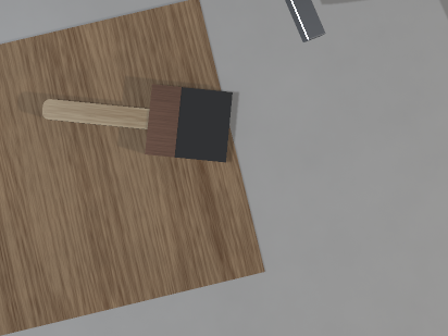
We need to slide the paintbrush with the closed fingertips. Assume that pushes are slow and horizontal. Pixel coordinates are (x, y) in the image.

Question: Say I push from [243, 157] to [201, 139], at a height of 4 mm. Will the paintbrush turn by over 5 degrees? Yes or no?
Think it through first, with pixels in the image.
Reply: In the image, it goes mostly left.
The center of mass is at [158, 120].
The push's line passes through the center of mass.
Pushing left, through the center of mass, slides it with almost no turn.
Answer: No
